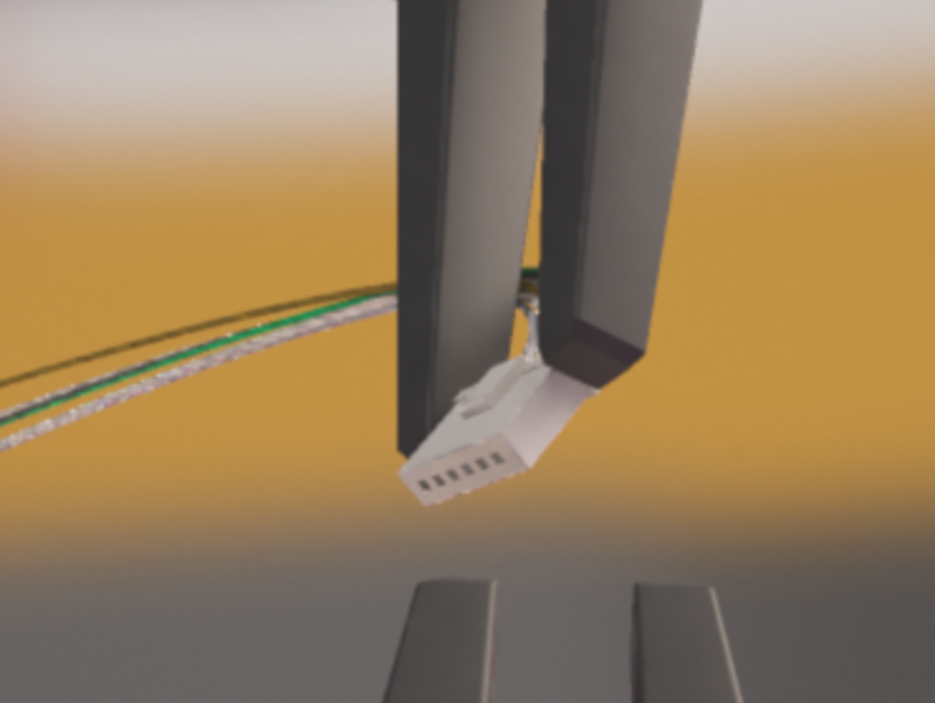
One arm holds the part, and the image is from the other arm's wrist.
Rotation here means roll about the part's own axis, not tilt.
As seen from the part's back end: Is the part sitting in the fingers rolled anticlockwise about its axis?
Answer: Yes

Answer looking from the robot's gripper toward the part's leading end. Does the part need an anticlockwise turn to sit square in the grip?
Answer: No

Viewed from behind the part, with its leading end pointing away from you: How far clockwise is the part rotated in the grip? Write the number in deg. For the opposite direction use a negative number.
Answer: -8

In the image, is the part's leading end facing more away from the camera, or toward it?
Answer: Toward

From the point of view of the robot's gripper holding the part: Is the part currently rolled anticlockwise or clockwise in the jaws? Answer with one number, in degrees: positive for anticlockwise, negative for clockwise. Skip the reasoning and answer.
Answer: 8
